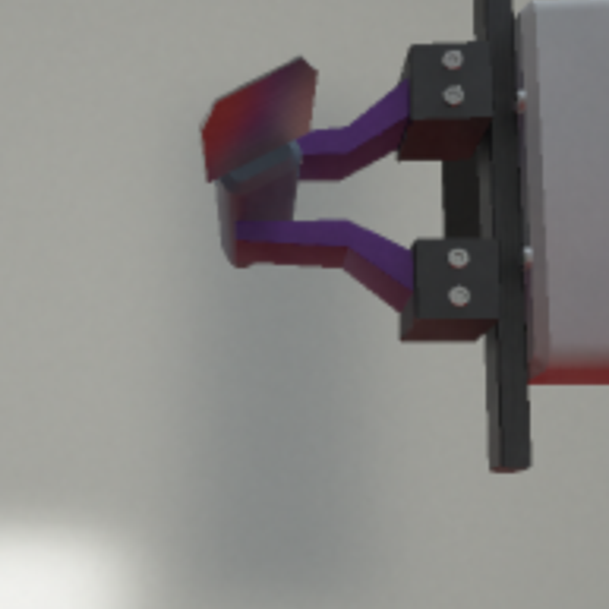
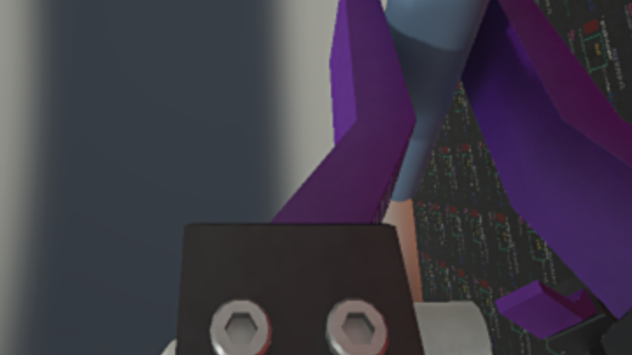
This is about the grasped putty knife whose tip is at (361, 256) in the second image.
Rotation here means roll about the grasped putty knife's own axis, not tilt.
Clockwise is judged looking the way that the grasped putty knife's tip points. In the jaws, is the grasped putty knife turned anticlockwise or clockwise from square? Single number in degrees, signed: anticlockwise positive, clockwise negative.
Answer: -27
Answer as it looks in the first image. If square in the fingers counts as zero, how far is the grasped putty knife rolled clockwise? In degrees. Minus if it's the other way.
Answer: -27
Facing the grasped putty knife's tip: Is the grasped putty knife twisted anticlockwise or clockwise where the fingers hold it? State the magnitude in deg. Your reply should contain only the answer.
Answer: Anticlockwise, 27°
